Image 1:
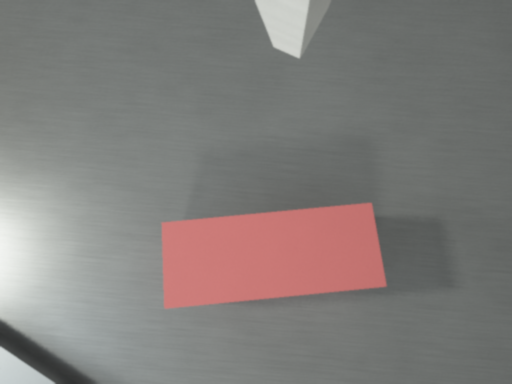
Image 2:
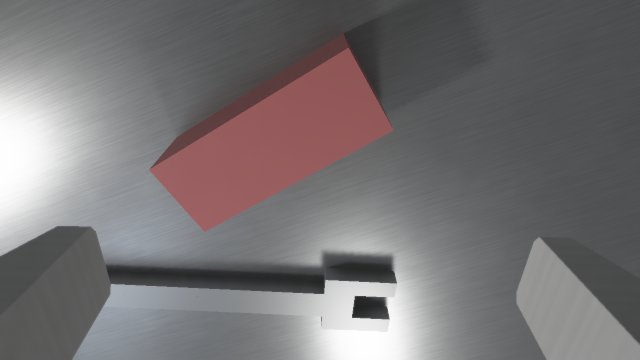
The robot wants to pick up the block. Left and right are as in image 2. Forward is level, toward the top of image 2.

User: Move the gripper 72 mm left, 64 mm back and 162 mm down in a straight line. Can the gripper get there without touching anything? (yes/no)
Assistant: no
